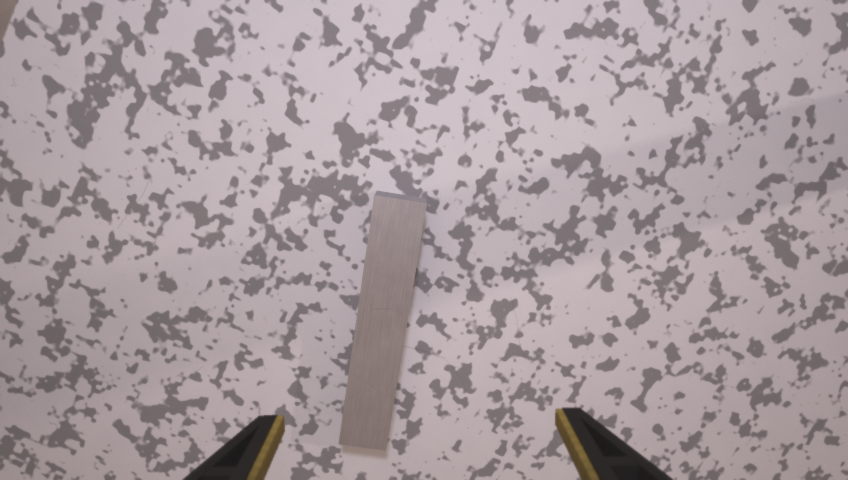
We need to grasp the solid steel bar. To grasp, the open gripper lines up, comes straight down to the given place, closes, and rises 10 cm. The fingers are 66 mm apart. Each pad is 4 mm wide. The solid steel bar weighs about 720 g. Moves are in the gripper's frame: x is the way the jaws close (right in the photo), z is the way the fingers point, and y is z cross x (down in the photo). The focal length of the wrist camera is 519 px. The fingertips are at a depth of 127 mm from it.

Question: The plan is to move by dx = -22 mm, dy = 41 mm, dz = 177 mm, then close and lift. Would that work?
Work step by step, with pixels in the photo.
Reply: Open fingertips: (326, 320) and (437, 318)
Their height above the table: 8 mm
Way in: clear.
The fingers overlap it by 14 mm from their tips.
Width at the pads: 29 mm
Once gripped, the pads press on it about 10° from head-on.
Weight: about 720 g
Center of mass: (381, 323), 2 mm horizontally from the middle of where it's gripped
The pads can hold that.
Answer: Yes

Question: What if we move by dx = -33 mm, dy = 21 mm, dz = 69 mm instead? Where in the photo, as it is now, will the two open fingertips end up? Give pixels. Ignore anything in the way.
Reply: (245, 374) and (418, 370)

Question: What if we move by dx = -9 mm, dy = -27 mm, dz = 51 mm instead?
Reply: (288, 263) and (489, 259)

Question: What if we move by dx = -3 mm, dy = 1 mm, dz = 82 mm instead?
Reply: (327, 311) and (492, 308)

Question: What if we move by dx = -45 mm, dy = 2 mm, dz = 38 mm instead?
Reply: (171, 367) and (381, 362)
